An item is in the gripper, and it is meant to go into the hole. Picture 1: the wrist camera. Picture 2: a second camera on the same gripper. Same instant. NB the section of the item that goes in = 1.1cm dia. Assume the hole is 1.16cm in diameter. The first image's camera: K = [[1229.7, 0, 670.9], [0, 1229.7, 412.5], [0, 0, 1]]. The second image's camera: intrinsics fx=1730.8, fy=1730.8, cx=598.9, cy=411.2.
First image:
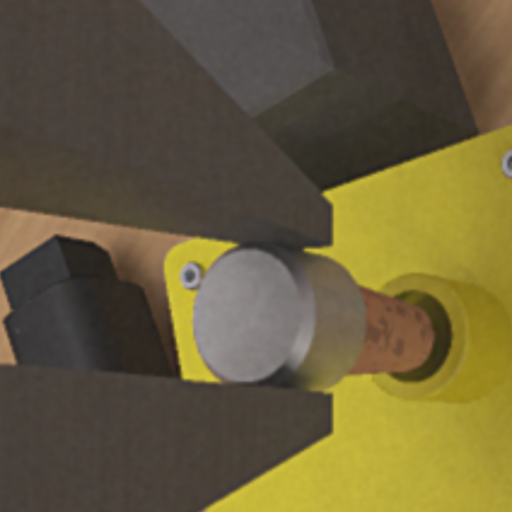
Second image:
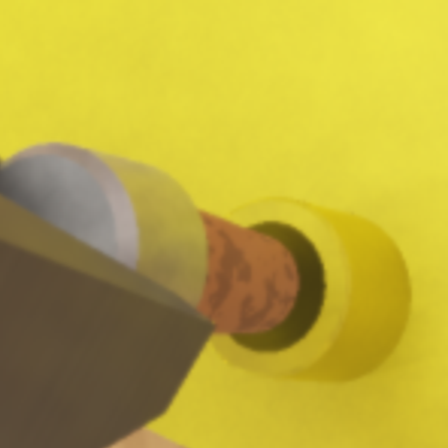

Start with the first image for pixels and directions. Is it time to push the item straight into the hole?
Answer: Yes. It's lined up and straight, so slide it straight in.
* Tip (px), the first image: (403, 337)
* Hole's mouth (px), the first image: (411, 336)
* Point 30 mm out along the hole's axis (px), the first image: (247, 313)
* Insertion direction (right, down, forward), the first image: [0.36, 0.02, 0.93]
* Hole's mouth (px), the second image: (268, 287)
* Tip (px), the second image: (255, 283)
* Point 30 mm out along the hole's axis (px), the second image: (42, 250)
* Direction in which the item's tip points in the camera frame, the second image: [0.36, 0.02, 0.93]
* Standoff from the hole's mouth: 1.8 mm
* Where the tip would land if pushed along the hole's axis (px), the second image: (266, 285)
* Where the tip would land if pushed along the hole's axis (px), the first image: (411, 338)
